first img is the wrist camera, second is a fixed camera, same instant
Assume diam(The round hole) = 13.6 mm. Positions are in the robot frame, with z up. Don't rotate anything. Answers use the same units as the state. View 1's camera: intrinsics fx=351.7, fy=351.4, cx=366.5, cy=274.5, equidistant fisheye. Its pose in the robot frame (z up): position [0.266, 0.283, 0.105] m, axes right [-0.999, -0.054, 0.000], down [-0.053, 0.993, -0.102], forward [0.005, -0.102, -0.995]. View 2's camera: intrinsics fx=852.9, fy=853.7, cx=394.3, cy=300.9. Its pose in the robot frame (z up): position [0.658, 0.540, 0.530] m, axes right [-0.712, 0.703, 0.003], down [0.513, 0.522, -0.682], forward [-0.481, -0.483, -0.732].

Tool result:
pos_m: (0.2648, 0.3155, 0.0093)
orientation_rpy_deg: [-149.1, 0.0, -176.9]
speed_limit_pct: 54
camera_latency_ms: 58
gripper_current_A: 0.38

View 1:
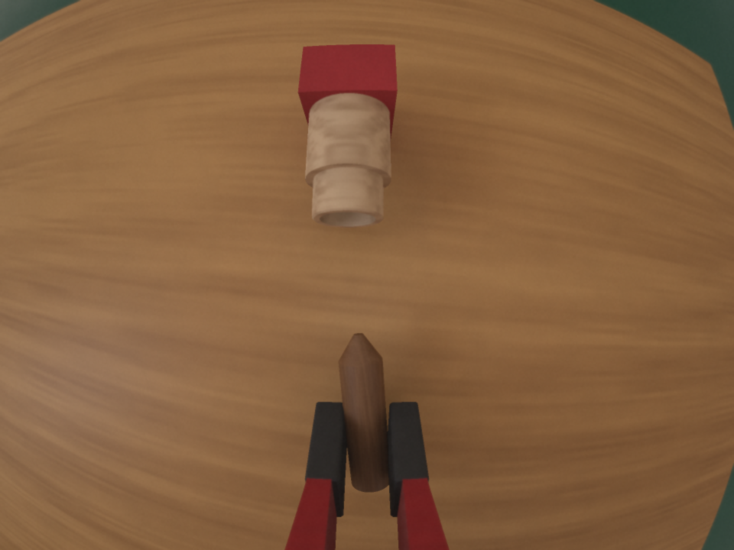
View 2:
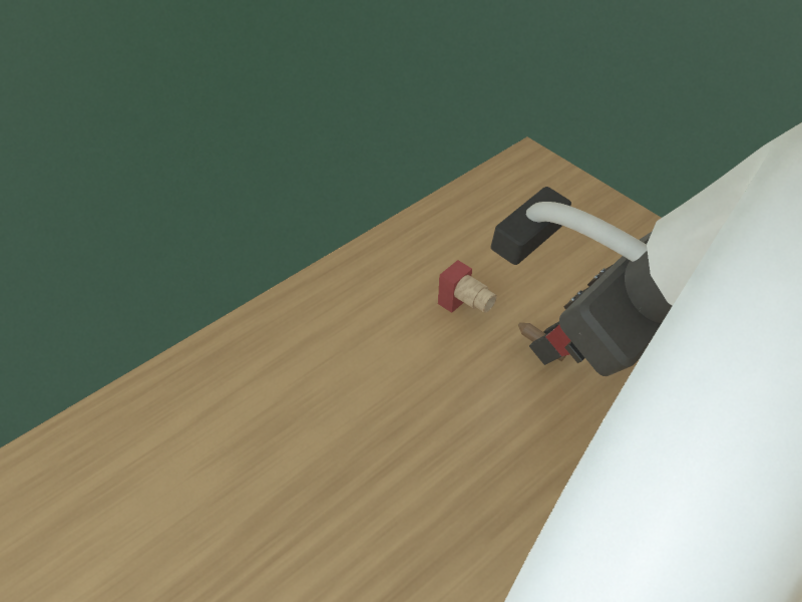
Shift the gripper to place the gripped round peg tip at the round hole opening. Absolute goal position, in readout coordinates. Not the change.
(0.2688, 0.2881, 0.0150)
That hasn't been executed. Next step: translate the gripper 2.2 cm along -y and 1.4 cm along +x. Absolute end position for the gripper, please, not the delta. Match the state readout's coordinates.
(0.2788, 0.2935, 0.0093)
